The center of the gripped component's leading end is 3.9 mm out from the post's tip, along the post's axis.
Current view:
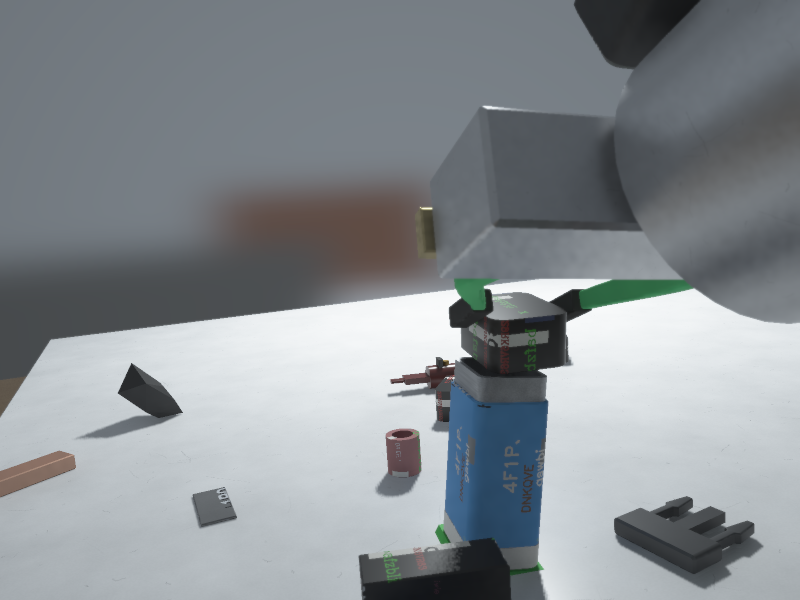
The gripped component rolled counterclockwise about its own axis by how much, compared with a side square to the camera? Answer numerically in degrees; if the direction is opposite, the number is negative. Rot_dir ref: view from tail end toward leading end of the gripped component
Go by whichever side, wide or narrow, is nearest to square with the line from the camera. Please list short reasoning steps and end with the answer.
Across its leading end, its midline runs from (474, 359) to (546, 350)
Square to the camera, that would run from (471, 353) to (550, 355)
So it's rolled about 25° counterclockwise
Answer: 25
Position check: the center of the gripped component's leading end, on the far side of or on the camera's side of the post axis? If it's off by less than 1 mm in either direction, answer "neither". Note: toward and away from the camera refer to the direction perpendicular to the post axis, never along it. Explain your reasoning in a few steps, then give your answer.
Leading end at (510, 354), post at (498, 366)
Gap along the axis ≈ 3.9 mm
Pushed straight on, it lands at (510, 363)
Its miss has a component of 4.0 px away from the camera
Scale that way ≈ 0.5 px/mm
Offset = 4.0 / 0.5 = 8.0 mm
Answer: Far side
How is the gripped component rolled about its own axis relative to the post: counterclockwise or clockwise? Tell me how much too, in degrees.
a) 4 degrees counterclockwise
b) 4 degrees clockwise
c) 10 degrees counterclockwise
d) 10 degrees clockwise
a
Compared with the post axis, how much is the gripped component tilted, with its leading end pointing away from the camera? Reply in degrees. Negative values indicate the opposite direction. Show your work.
If it were straight, the gripped component would be seen about 79° from end-on
It's seen about 72° from end-on
Its tail end leans 79 - 72 = 7° towards the camera, so its leading end points away from the camera
Answer: 7
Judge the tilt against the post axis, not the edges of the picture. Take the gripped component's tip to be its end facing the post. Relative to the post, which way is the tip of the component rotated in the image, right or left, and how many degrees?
Right, 3 degrees
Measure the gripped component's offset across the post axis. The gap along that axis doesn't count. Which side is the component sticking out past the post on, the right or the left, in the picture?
right
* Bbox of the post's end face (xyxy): [452, 357, 550, 378]
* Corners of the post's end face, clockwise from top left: (452, 357), (514, 357), (550, 377), (480, 378)
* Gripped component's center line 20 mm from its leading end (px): (511, 309)
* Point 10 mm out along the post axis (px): (500, 343)
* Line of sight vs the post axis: 78 degrees
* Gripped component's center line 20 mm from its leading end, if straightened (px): (513, 308)
